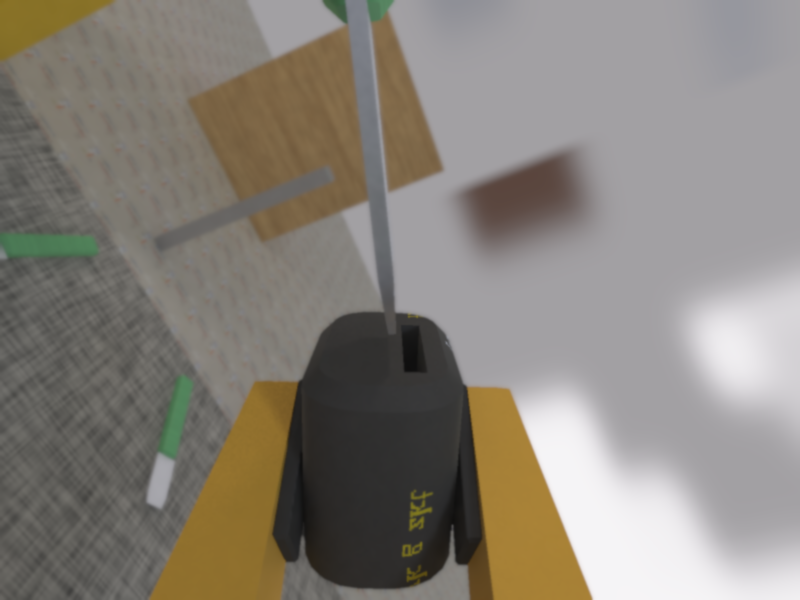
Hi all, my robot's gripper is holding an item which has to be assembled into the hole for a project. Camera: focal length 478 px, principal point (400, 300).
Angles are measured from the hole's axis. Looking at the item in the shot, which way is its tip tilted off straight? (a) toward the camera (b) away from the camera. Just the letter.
b
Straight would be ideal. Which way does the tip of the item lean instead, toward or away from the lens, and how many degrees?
Away from the lens, 5°
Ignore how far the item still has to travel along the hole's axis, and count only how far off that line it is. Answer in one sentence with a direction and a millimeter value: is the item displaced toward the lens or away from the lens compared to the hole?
It is displaced 2.7 mm toward the lens.
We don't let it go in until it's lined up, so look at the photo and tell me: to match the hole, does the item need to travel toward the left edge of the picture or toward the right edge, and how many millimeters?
Toward the right edge, 3.2 mm
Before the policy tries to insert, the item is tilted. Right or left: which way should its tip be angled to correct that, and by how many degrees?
Left, 7 degrees
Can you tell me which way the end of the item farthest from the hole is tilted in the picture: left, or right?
Left
